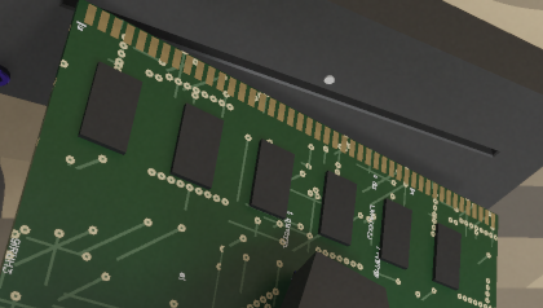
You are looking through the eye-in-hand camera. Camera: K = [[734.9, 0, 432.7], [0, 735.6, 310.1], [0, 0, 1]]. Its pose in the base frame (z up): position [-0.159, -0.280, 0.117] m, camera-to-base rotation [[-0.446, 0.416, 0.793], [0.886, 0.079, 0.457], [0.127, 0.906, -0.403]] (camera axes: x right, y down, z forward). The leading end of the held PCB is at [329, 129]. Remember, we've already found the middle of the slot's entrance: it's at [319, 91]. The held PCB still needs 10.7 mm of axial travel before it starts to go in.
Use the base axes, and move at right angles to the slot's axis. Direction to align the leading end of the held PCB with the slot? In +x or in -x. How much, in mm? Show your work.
Move right ≈ -1.4 mm, along [-0.38, 0.93, 0.00]
Move away from the camera ≈ 1.6 mm, along [0.93, 0.38, 0.00]
x: -1.4 × -0.38 + 1.6 × 0.93 = 2.0 mm
Answer: +x, 2.0 mm
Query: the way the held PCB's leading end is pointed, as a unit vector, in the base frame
[-0.13, 0.14, -0.98]
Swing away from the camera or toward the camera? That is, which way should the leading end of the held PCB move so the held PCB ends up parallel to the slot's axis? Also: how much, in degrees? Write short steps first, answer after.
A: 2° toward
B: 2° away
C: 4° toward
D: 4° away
If it were straight, the held PCB would be seen about 52° from end-on
It's seen about 56° from end-on
Its tail end leans 56 - 52 = 4° away from the camera, so its leading end points toward the camera
Answer: D
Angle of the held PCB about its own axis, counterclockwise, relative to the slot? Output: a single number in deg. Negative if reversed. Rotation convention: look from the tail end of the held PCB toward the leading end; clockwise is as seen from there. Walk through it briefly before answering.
Across its leading end, its midline runs from [94, 7] to [488, 212]
Matched to the slot, that would run from [85, 23] to [503, 204]
So it's rolled about 6° clockwise
Answer: -6
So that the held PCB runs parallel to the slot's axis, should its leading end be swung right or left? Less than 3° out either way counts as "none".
left
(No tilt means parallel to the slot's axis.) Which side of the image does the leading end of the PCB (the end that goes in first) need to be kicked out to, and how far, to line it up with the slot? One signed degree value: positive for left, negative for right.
10°
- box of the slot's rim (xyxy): [75, 1, 491, 154]
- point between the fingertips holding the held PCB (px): [316, 299]
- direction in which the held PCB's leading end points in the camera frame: [0.05, -0.93, 0.36]
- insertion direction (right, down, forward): [-0.13, -0.91, 0.40]
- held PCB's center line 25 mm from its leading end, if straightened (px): [339, 241]
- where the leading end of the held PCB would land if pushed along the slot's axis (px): [325, 85]
